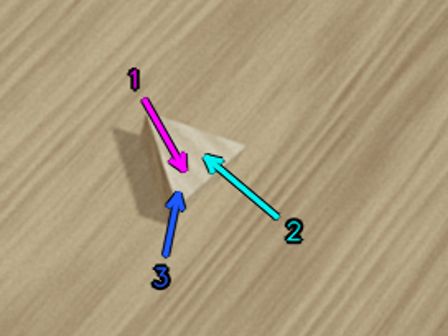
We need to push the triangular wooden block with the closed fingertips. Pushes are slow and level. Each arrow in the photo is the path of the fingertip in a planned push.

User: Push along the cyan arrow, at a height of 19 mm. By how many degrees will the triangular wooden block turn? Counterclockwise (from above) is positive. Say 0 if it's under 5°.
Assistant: 27
